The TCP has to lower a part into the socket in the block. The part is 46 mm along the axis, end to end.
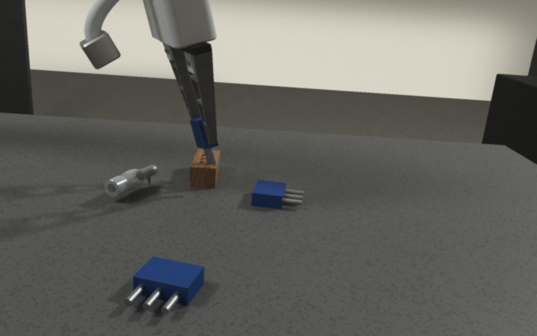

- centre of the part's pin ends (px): (212, 164)
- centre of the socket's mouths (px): (202, 158)
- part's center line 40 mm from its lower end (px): (201, 124)
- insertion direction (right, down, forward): [-0.07, 0.94, 0.32]
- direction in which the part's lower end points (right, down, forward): [0.25, 0.95, 0.19]
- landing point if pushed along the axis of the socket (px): (212, 167)
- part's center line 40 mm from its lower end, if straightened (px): (214, 124)
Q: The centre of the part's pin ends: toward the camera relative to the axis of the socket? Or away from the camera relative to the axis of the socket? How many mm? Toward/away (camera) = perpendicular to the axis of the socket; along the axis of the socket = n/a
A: Hard to tell from this view: probably between 36.0 mm toward and 22.0 mm toward. I'd look again from closer, or from another side.
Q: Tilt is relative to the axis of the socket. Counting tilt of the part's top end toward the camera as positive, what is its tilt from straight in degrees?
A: -9°
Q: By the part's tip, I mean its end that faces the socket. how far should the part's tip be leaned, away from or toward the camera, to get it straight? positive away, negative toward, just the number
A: +9°
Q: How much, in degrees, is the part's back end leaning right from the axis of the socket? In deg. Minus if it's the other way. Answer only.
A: -18
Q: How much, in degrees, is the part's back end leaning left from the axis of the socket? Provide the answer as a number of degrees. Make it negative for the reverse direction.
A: 18
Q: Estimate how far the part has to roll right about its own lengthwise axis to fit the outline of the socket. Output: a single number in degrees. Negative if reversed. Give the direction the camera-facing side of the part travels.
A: -21
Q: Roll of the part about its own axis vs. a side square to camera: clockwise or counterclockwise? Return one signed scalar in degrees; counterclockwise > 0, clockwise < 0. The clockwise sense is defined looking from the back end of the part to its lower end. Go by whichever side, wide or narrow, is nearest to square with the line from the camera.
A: 12
